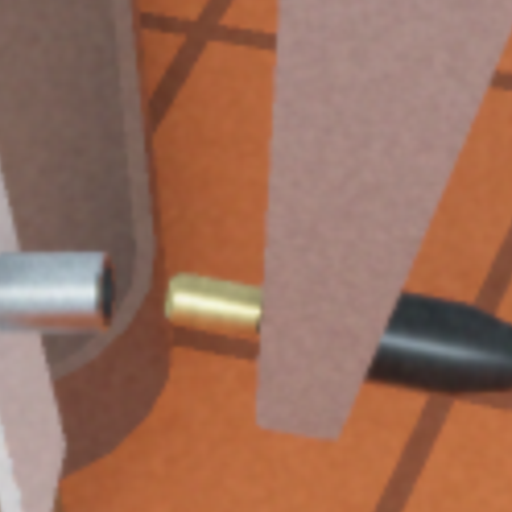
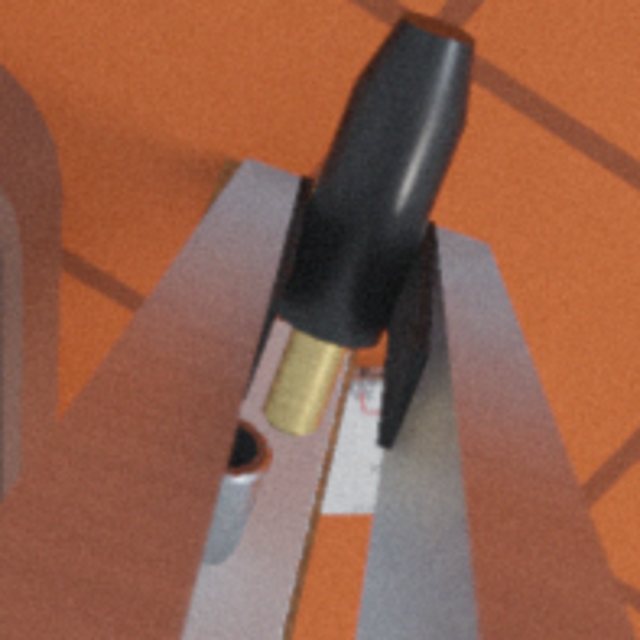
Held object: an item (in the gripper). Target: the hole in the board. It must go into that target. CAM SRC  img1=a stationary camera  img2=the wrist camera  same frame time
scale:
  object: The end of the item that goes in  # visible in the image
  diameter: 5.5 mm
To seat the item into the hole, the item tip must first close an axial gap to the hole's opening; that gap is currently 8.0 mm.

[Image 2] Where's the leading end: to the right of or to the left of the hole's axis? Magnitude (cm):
Right, 0.45 cm

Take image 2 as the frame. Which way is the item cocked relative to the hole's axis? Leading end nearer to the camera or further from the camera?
Nearer

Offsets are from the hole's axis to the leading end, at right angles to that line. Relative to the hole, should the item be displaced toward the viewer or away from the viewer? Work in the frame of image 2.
Away from the viewer

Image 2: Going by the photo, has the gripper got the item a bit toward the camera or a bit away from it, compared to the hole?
A bit toward the camera, 3.4 mm.

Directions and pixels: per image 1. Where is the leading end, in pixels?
(167, 295)

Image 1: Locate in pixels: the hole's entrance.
(107, 291)

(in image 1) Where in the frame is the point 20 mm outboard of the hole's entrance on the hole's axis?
(284, 290)

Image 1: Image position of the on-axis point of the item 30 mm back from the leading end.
(435, 344)

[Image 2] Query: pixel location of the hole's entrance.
(227, 444)

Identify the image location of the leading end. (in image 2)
(287, 424)

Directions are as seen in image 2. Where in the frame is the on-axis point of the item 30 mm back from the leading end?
(400, 129)

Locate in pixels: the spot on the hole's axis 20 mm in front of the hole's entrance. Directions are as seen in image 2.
(288, 287)

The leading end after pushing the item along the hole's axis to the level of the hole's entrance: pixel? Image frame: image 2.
(262, 485)

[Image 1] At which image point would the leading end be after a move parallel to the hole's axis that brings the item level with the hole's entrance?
(96, 295)

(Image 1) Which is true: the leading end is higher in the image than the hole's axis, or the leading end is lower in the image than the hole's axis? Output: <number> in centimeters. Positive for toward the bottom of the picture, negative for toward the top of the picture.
0.04

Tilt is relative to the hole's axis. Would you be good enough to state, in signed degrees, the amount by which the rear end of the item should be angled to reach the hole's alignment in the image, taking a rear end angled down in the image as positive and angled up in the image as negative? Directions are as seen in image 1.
-11°

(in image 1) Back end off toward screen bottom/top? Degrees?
Toward screen bottom, 11°

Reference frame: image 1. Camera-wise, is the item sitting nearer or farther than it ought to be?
nearer

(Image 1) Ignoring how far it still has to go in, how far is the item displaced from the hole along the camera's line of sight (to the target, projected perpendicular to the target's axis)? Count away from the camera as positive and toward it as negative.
-5.6 mm
